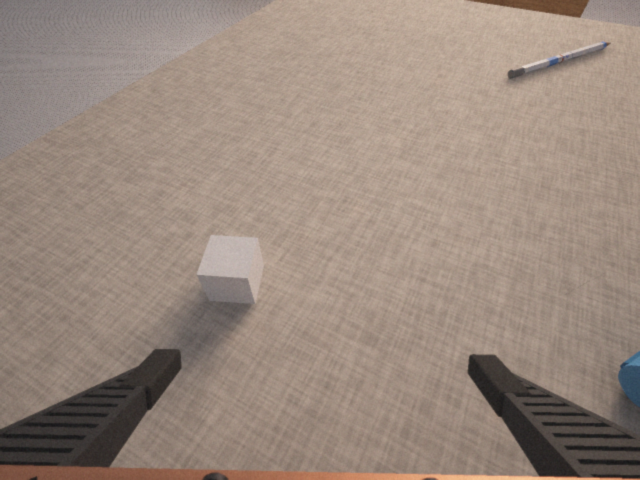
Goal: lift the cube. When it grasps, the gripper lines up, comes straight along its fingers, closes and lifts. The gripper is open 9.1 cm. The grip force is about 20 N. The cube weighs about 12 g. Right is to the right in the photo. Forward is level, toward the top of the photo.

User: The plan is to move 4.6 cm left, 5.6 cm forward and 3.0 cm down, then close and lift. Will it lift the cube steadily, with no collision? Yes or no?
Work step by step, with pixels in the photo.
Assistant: Open fingertips: (133, 268) and (320, 271)
Their height above the table: 1.8 cm
Way in: clear.
The fingers overlap it by 1.1 cm from their tips.
Width at the pads: 2.3 cm
Once gripped, the pads press on it head-on.
Weight: about 12 g
Center of mass: (233, 269)
The pads can hold that.
Answer: Yes
